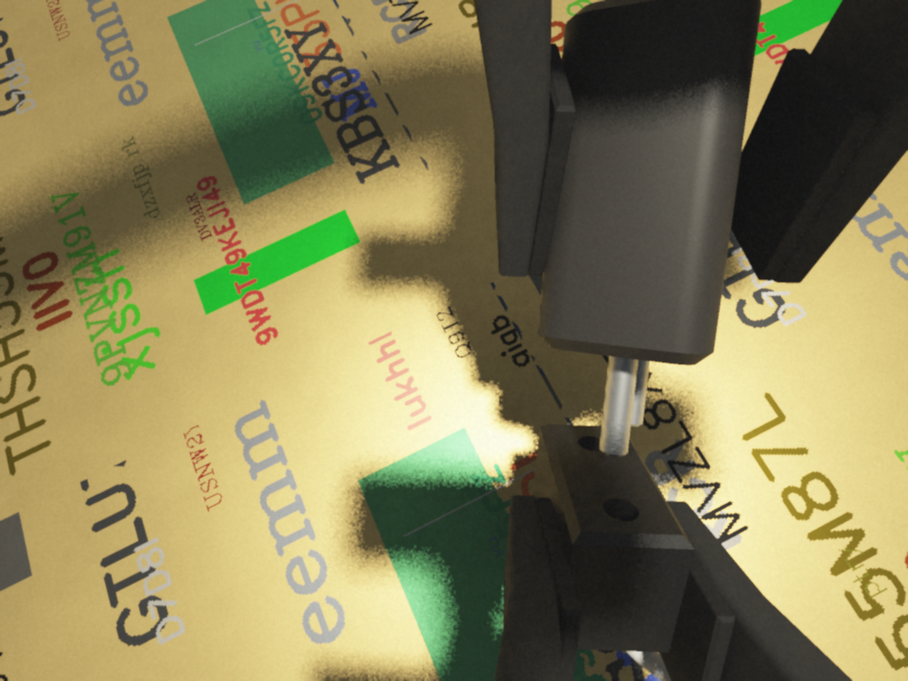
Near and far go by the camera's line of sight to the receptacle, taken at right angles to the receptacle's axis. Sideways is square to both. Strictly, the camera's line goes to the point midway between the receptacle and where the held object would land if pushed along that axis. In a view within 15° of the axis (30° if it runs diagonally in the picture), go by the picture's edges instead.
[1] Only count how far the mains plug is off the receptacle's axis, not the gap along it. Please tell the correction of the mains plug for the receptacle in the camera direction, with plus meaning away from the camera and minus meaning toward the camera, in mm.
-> -4.6 mm
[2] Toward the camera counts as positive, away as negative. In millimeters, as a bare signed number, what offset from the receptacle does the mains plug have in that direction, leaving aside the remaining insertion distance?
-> -4.6
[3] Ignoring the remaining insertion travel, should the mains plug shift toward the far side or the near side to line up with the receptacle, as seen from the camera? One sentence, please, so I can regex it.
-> It should shift toward the near side.
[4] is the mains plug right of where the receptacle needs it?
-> yes
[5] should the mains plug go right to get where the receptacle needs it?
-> no
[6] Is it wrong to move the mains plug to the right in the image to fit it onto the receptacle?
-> Yes
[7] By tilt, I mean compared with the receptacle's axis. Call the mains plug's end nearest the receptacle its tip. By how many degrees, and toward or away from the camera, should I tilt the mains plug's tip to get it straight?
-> 12 degrees, away from the camera.
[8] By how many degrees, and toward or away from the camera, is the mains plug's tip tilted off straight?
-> 12 degrees, toward the camera.
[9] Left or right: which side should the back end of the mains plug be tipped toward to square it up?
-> Right
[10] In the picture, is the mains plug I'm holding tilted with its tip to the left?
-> No
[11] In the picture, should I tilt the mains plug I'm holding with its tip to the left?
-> Yes
